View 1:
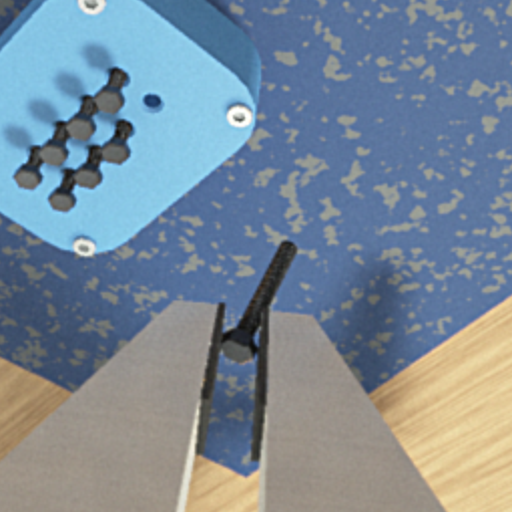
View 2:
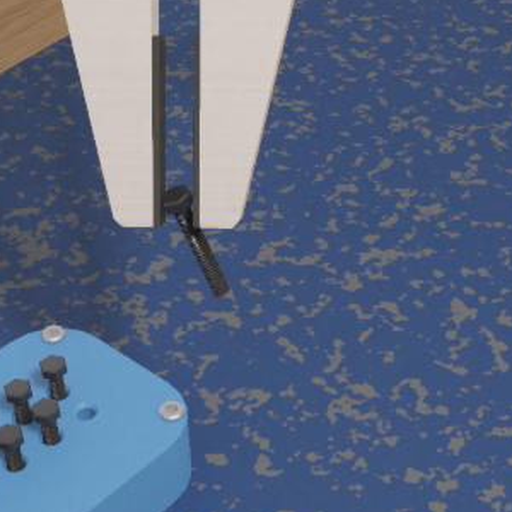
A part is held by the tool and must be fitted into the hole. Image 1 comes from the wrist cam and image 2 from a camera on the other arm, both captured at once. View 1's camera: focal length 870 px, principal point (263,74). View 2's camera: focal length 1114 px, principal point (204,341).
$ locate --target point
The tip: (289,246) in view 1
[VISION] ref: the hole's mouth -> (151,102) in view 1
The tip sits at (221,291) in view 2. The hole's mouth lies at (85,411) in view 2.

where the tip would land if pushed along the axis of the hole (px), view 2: (228,421)
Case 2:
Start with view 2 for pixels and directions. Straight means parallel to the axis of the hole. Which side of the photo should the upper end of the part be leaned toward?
The right.
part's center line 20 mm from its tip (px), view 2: (176,197)
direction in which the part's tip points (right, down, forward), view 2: [0.36, 0.69, 0.63]
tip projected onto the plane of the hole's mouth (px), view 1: (296,124)
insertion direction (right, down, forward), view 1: [0.07, -0.57, 0.82]
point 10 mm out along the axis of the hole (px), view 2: (79,371)
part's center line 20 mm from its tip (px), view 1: (236,348)
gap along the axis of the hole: 30 mm
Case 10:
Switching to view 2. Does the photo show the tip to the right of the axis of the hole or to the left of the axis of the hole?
right
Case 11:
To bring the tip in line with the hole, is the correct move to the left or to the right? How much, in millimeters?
left, 26 mm
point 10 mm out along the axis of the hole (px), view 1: (141,137)
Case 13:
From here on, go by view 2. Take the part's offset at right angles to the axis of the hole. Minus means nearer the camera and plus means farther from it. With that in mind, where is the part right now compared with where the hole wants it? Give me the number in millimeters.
-7 mm
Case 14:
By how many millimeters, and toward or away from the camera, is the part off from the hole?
7 mm toward the camera.
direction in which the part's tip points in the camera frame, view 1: [0.38, -0.54, 0.75]
